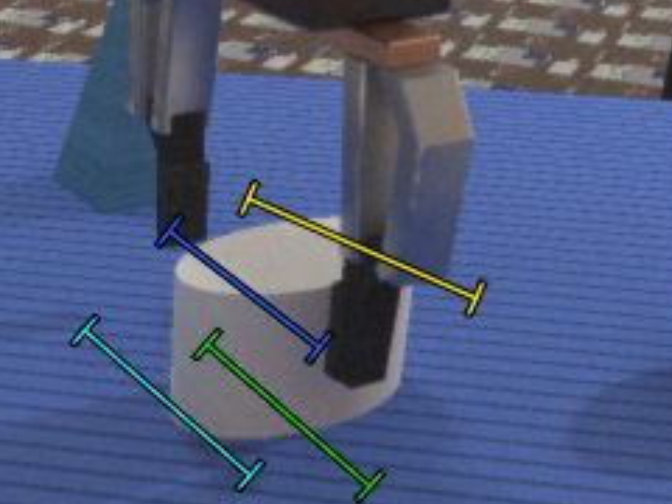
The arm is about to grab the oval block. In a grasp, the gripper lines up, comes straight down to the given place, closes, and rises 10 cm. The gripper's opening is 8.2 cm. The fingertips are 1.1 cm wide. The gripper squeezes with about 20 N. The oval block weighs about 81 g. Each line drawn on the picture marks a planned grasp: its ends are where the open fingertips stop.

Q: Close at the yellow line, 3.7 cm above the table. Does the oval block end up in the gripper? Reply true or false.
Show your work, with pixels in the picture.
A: Open fingertips: (248, 198) and (475, 298)
Way in: clear.
The fingers overlap it by 0.5 cm from their tips.
Width at the pads: 3.2 cm
Once gripped, the pads press on it about 20° from head-on.
Weight: about 81 g
Center of mass: (293, 324), 2.4 cm horizontally from the middle of where it's gripped
The pads can hold that.
Answer: true
